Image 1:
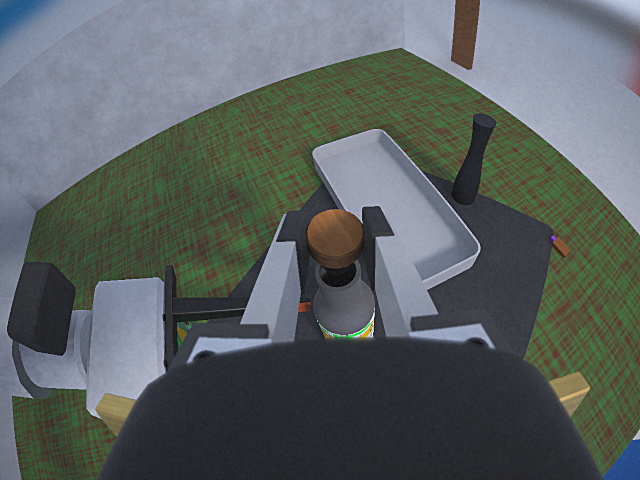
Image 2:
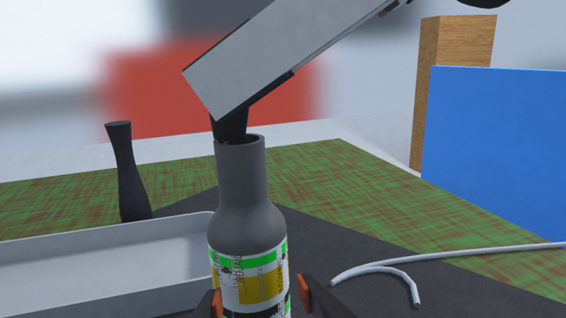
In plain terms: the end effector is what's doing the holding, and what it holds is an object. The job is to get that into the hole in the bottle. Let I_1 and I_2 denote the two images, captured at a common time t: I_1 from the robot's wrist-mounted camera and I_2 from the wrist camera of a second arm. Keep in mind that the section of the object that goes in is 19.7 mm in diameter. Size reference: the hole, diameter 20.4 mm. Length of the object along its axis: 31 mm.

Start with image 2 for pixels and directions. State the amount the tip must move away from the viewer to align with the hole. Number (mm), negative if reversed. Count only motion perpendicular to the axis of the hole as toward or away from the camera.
-0.9
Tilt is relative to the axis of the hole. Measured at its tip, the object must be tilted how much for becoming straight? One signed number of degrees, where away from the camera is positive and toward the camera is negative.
+3°
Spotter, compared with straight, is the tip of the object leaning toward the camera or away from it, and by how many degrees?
Toward the camera, 3°
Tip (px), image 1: (336,262)
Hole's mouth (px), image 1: (337,270)
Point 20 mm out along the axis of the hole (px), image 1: (334,250)
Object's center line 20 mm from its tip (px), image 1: (335,243)
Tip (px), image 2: (229,137)
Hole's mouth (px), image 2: (239,139)
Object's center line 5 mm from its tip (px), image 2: (229,127)
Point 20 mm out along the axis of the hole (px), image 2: (235,98)
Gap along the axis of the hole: 0.8 mm
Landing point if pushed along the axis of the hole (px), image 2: (229,139)
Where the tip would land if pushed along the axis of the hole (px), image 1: (336,263)
